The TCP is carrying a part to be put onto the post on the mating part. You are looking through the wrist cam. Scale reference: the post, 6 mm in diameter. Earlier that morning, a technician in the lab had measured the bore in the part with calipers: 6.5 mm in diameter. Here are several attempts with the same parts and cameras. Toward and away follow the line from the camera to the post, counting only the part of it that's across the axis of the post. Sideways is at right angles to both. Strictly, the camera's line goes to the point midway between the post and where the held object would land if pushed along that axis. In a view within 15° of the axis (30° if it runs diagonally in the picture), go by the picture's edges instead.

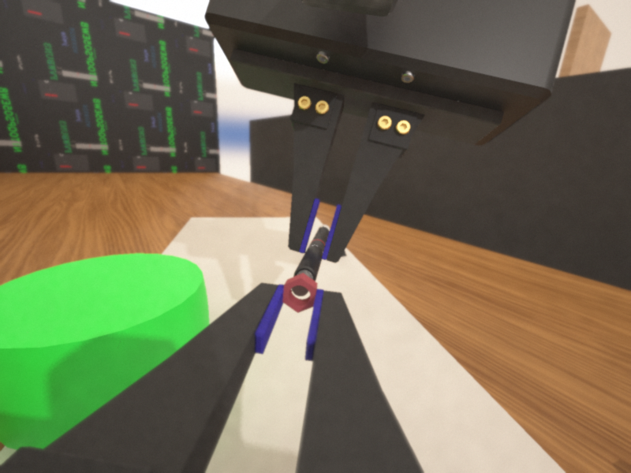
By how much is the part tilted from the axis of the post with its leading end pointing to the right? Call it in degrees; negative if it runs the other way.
0

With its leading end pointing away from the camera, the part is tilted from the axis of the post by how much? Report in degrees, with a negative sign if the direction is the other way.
0

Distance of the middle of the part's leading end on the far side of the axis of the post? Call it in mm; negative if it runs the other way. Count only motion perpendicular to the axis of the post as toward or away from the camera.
-1.1
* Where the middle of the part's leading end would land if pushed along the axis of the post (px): [303, 286]
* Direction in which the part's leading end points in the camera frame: [0.09, -0.19, 0.98]

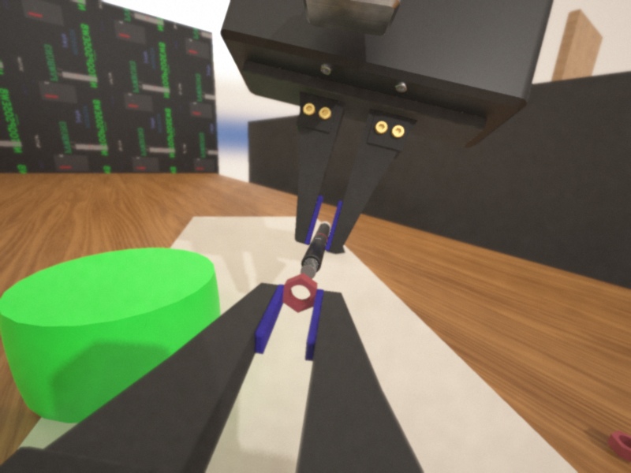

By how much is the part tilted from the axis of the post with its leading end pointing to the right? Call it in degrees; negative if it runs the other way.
0

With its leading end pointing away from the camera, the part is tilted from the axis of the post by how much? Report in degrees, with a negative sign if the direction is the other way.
0

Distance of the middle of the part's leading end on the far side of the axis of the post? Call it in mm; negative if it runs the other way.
0.0
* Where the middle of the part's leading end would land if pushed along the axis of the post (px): [307, 272]
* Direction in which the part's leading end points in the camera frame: [0.09, -0.19, 0.98]

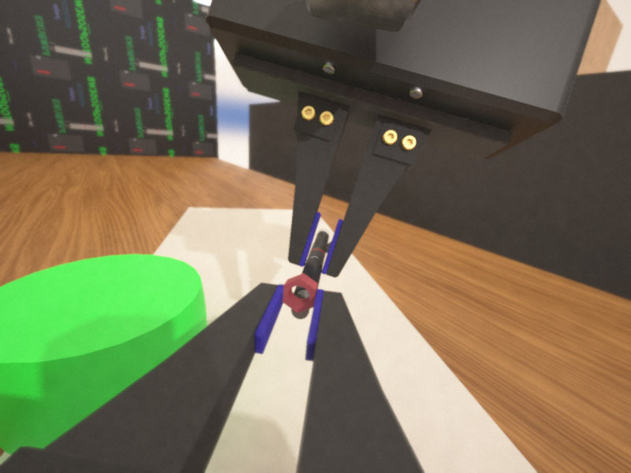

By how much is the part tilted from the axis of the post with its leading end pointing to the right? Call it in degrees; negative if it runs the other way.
3

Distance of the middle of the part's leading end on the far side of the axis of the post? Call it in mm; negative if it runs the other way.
-8.1
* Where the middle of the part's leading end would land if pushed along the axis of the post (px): [302, 288]
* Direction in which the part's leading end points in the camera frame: [0.15, -0.22, 0.96]

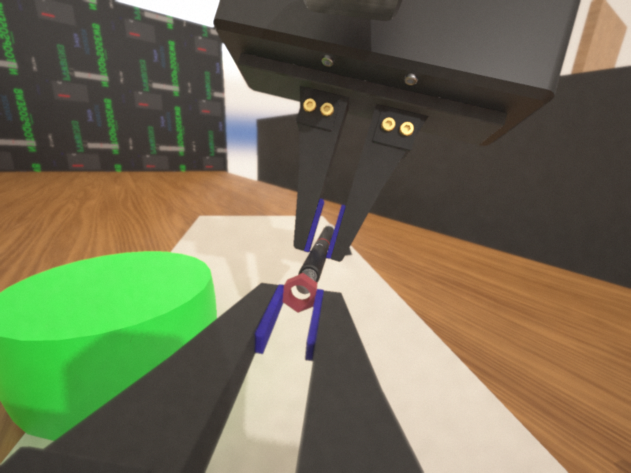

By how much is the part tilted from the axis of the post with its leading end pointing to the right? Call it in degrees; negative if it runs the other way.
-2

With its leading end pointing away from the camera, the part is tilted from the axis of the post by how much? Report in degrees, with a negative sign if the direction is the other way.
1

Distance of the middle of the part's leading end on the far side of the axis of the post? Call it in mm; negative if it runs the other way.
-1.4
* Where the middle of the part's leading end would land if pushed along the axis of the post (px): [304, 282]
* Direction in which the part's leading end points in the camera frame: [0.09, -0.19, 0.98]

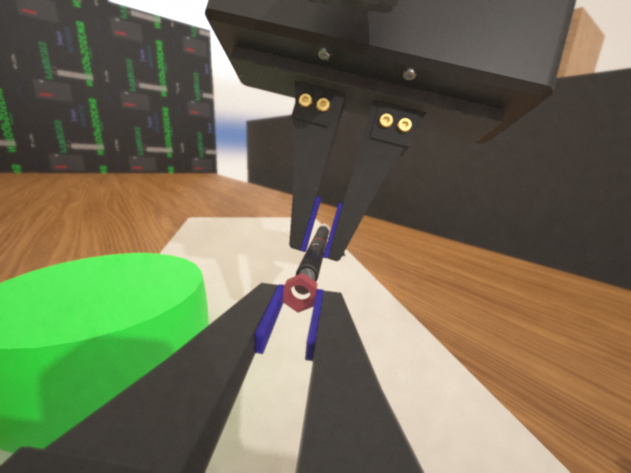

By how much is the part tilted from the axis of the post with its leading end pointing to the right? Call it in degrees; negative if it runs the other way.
0

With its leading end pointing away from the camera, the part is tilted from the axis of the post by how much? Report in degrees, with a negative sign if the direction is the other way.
0

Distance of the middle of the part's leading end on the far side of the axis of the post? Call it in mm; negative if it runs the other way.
0.2
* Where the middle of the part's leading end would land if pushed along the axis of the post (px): [302, 286]
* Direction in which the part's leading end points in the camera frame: [0.09, -0.19, 0.98]

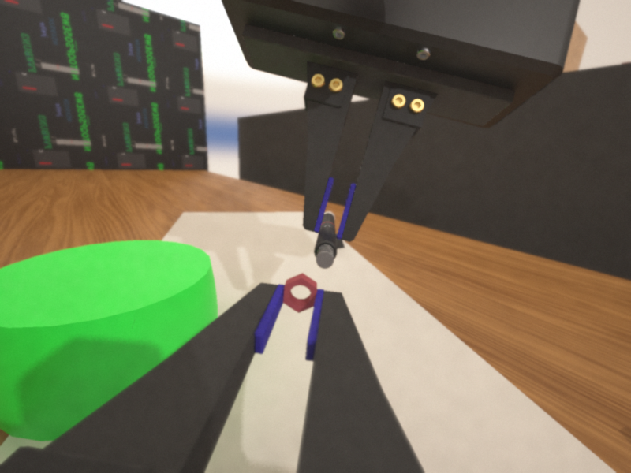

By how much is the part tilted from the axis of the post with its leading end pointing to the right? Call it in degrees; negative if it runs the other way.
-3

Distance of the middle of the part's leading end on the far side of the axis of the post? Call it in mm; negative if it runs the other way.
9.6
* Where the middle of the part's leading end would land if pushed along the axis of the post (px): [302, 284]
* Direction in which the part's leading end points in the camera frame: [0.01, -0.19, 0.98]

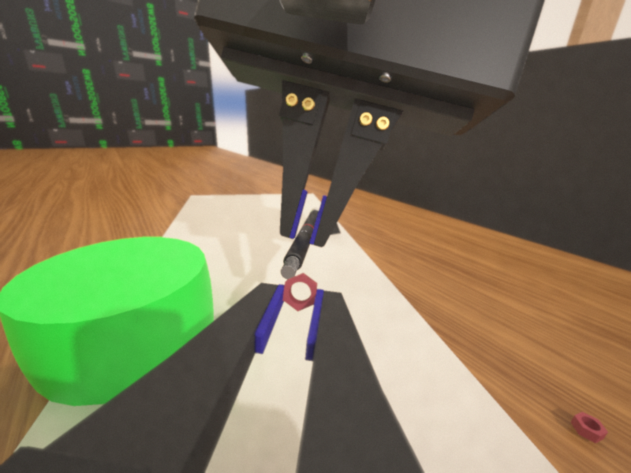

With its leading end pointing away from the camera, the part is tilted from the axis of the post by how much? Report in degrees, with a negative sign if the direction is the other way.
17

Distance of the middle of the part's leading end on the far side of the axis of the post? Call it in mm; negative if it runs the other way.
-5.5
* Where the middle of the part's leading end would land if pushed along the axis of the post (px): [308, 266]
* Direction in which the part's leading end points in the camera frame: [0.05, 0.01, 1.00]

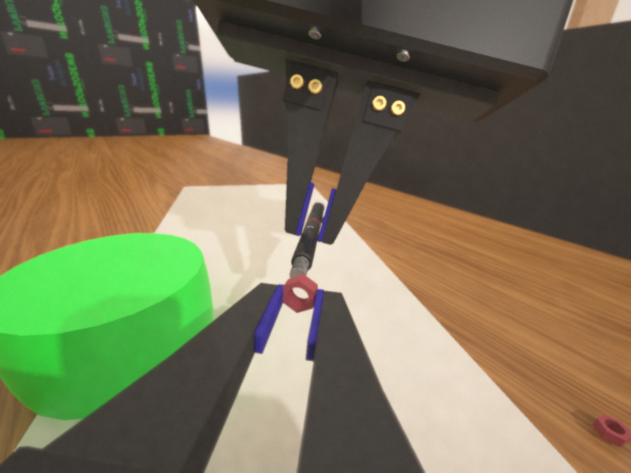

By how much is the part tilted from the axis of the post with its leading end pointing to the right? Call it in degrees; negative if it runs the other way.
8

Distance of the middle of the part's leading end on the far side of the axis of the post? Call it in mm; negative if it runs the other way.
-1.0
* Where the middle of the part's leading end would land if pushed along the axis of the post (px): [305, 275]
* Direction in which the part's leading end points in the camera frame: [0.22, -0.31, 0.92]
